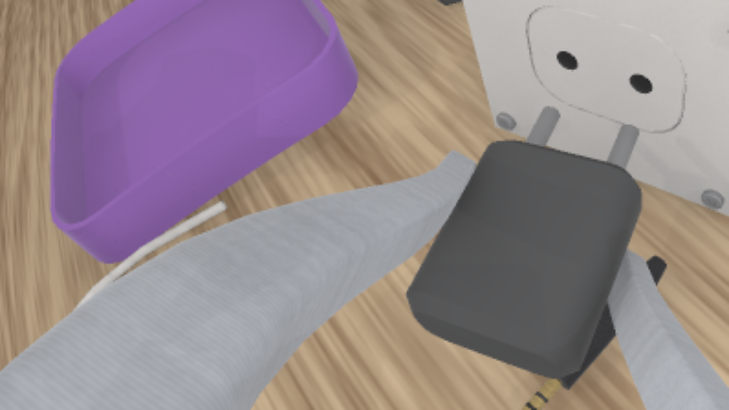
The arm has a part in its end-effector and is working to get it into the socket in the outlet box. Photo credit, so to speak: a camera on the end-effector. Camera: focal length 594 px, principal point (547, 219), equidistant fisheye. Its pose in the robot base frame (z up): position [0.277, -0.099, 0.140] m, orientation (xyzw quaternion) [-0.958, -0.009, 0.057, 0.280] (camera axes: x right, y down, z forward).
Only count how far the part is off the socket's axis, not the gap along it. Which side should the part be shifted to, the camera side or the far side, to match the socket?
The camera side, 4 mm.
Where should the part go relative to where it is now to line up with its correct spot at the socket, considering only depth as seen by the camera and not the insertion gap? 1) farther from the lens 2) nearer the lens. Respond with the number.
2
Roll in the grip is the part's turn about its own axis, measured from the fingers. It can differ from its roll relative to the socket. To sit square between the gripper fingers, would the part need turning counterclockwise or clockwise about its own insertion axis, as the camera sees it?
Clockwise
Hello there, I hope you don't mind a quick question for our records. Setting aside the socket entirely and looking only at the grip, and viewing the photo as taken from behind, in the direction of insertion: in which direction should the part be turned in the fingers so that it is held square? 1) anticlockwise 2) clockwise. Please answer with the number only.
2
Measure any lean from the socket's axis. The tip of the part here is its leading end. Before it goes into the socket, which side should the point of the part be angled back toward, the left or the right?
It should be angled back toward the right.
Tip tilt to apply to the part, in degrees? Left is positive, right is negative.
-7.1°
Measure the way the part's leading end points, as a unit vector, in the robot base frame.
[0.33, 0.94, 0.00]
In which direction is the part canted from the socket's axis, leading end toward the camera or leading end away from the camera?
away
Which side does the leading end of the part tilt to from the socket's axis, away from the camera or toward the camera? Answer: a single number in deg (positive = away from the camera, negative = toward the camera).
+3.2
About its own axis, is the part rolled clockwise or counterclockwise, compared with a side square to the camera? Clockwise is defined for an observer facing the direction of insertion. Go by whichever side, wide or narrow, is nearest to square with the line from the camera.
counterclockwise
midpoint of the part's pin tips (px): (590, 120)
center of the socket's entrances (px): (603, 71)
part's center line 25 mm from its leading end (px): (549, 207)
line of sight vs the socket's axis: 50.0 degrees
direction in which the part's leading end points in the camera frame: [0.37, -0.80, 0.47]
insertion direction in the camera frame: [0.49, -0.76, 0.43]
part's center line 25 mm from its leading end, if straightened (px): (535, 201)
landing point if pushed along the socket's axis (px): (610, 91)
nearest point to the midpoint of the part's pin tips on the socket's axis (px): (582, 100)
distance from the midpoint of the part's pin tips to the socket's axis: 0.6 cm
